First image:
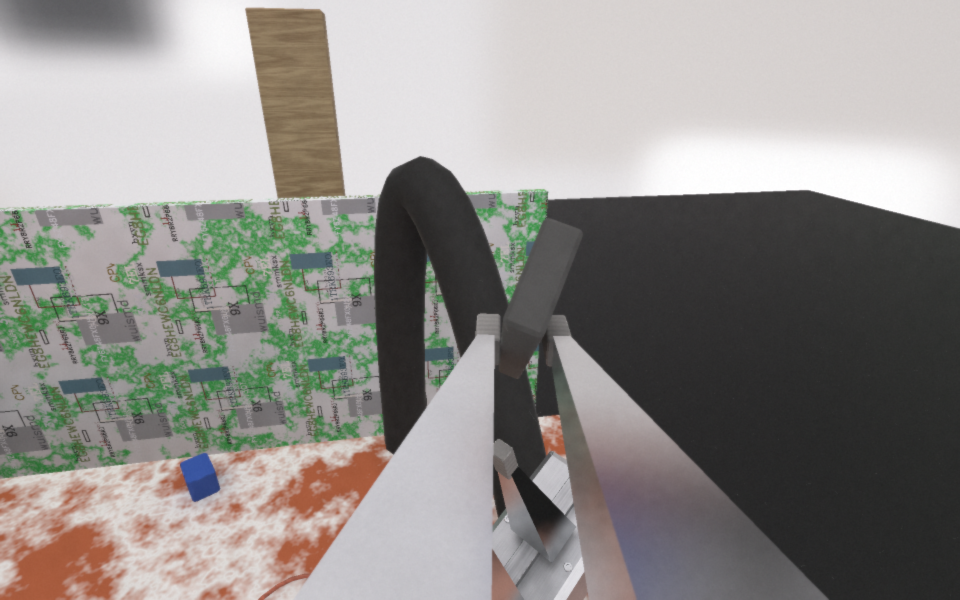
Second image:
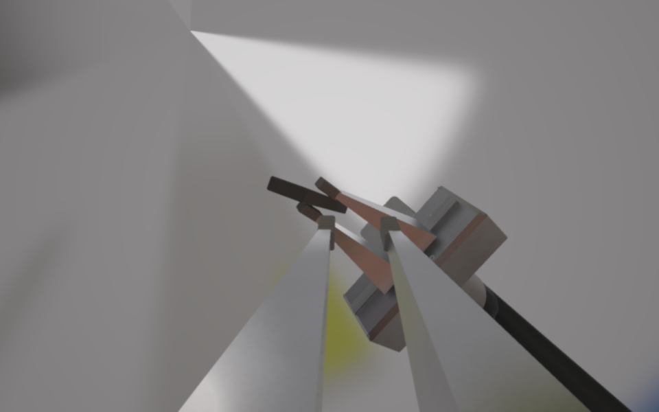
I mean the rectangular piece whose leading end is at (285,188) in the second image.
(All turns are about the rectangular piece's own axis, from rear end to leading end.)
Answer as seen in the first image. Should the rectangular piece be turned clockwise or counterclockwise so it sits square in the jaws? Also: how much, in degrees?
Counterclockwise, 21 deg
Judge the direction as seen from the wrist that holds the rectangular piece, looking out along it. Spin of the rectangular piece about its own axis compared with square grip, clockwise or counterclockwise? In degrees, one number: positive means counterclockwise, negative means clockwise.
-21
